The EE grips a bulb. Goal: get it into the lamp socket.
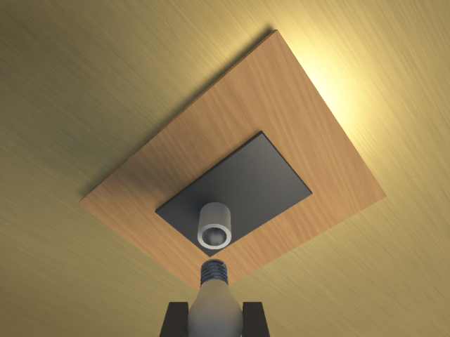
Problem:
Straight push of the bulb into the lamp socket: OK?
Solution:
No. Swing the bulb's back end 3 degrees to the left and 5 degrees further from the camera, pivoting on its leading end. Then slide it straight in.

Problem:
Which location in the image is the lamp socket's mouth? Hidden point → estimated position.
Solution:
(214, 236)

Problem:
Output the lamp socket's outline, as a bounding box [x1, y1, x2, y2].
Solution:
[201, 227, 226, 246]

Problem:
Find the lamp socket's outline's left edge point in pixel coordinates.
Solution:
(201, 236)

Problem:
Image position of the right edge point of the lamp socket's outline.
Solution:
(226, 237)

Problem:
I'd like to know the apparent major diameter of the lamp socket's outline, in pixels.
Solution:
25

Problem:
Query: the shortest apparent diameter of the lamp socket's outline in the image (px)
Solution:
19

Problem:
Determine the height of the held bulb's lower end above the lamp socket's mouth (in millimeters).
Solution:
23.0

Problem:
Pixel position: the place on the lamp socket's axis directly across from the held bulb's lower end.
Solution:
(213, 268)

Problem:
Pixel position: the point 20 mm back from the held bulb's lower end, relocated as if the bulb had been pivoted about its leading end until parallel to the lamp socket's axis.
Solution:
(212, 304)

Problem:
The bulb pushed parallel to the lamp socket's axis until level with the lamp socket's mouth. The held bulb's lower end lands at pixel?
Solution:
(214, 236)
